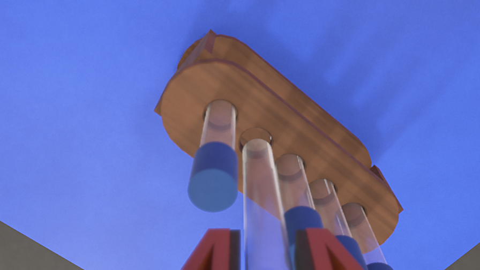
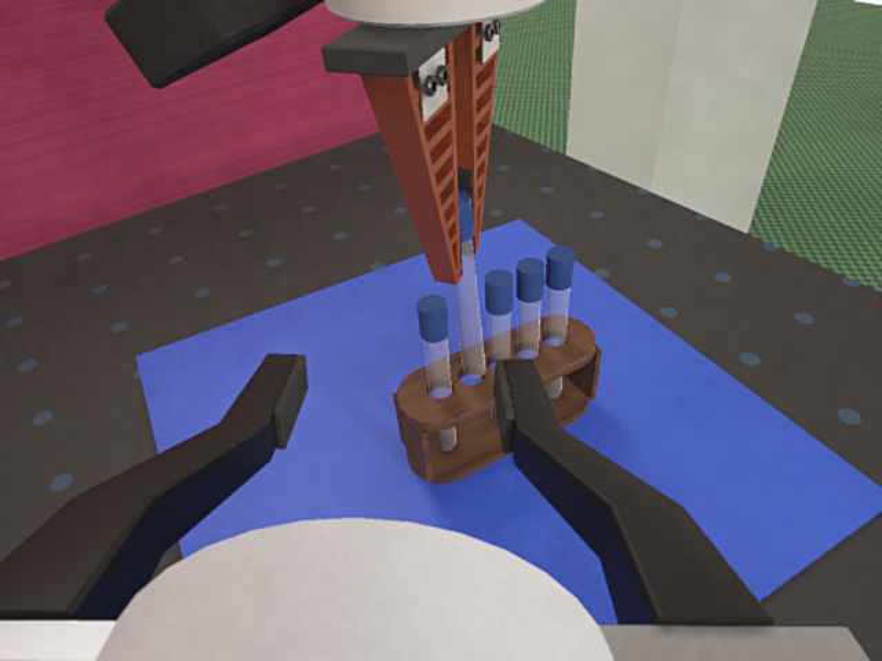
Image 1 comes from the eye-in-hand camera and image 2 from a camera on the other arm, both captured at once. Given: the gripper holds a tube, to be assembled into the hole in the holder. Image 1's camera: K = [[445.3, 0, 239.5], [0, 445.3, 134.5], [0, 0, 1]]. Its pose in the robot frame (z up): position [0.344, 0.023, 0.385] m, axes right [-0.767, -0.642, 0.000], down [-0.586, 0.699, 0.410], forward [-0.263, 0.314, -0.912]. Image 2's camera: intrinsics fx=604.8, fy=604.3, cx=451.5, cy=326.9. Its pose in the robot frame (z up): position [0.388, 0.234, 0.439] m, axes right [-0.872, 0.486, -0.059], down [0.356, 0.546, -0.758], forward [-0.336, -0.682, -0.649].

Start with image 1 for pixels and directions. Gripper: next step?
Swing the tube's rear end 3° further from the camera, pivoting on its tip. Shift the tube 1.9 mm nearer to the camera. Then push it straight in.
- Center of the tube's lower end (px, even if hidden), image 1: (257, 151)
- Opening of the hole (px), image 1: (255, 143)
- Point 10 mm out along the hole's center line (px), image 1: (256, 156)
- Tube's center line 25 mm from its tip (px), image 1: (260, 186)
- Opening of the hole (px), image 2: (470, 375)
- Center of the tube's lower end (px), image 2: (474, 371)
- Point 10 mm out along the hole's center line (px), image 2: (469, 358)
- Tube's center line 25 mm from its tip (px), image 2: (469, 327)
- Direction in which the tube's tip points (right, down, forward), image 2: [0.11, 0.77, 0.63]
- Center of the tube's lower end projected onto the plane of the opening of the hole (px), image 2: (474, 375)
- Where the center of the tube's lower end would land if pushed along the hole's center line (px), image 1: (256, 148)
